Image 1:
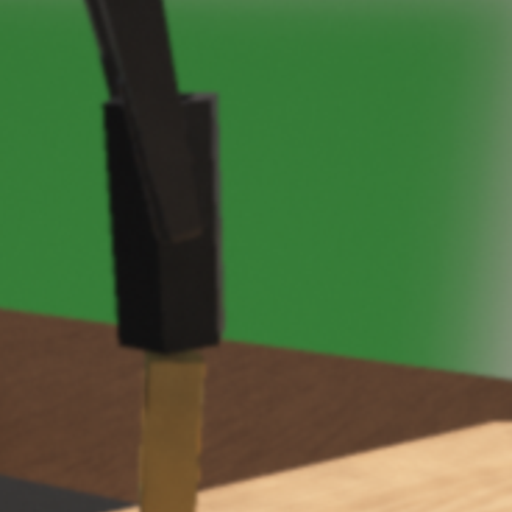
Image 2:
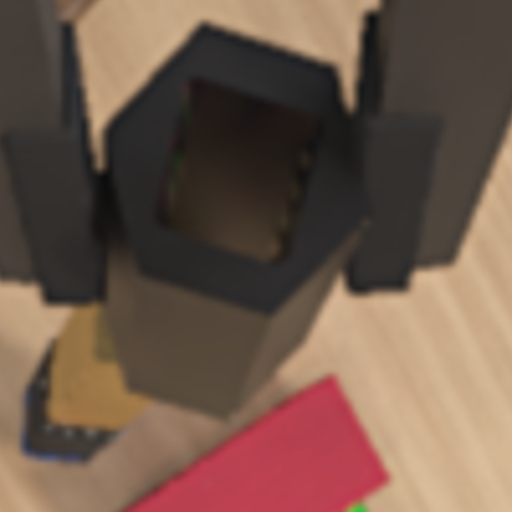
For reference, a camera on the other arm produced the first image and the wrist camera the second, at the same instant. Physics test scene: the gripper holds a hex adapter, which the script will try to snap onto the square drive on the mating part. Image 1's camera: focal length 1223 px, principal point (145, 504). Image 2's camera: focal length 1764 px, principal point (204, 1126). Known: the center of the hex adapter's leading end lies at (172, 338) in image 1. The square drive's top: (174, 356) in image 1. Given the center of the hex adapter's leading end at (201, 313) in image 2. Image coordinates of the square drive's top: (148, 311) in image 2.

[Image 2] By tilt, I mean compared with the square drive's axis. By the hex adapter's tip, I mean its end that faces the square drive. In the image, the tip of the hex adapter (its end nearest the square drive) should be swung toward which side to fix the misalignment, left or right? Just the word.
left
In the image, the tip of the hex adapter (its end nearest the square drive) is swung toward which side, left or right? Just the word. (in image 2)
right
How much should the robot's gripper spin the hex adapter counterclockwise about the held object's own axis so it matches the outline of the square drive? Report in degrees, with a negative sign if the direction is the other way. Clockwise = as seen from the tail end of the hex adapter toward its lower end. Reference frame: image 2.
10.3
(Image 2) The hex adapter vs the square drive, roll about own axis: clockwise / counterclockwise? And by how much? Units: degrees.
10.3° clockwise
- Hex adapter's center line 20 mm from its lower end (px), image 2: (217, 248)
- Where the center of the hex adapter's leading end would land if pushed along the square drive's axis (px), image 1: (171, 351)
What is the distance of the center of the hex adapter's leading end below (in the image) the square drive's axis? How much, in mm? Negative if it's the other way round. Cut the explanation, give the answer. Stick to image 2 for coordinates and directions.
0.3
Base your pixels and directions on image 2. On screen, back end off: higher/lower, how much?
Higher, 5.9°
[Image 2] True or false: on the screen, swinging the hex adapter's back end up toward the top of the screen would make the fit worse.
True
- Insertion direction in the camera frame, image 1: [-0.04, 0.95, 0.32]
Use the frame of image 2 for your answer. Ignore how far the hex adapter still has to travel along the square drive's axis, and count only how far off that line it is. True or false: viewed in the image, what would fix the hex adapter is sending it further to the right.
False
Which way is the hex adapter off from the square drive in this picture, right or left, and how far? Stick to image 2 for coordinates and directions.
Right, 4.5 mm
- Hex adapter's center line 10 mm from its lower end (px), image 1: (169, 279)
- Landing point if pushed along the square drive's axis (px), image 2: (197, 316)
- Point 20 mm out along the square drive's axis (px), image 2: (177, 276)
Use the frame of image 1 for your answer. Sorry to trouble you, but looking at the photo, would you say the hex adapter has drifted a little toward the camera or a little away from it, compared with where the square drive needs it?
away
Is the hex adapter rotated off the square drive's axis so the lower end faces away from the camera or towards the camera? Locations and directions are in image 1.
Away
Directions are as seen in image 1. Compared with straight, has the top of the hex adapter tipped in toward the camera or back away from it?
It has tipped 5.2 degrees in toward the camera.
